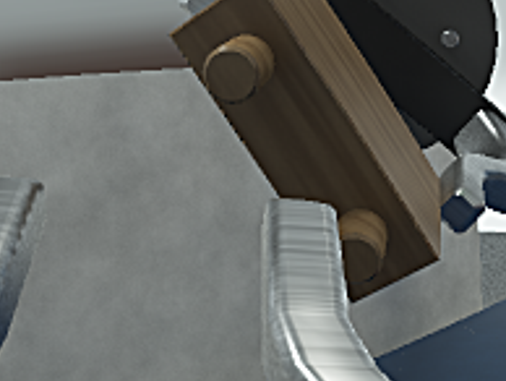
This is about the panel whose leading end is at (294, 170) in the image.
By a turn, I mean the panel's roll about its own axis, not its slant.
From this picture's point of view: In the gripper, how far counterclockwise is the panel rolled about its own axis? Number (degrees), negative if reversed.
-17.9
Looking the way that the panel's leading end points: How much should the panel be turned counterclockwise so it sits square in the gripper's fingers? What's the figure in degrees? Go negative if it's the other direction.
-17.9
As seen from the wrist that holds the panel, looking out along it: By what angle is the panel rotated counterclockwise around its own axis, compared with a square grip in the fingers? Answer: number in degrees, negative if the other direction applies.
17.9
